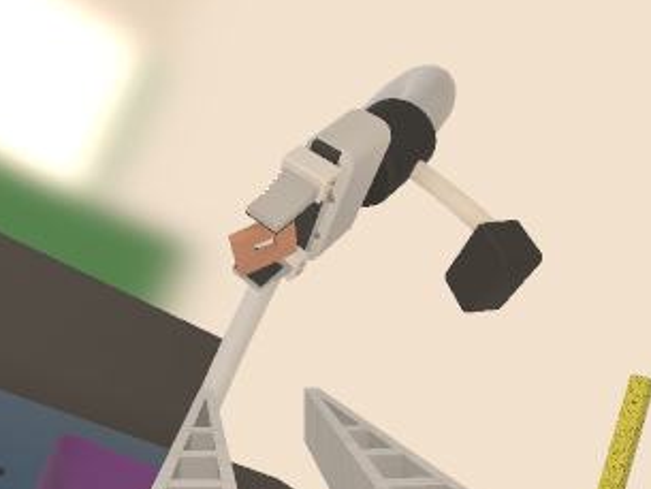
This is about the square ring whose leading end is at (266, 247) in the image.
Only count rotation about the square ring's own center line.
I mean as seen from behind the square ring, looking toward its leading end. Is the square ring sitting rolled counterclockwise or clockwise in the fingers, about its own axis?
Clockwise
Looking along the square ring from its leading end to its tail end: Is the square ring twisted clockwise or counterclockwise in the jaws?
Counterclockwise
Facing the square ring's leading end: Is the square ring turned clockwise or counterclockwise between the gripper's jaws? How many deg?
Counterclockwise, 18 degrees
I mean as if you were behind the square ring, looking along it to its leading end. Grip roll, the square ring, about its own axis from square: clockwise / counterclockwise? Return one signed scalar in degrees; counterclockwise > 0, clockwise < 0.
-18
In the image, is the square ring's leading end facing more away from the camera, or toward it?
Toward
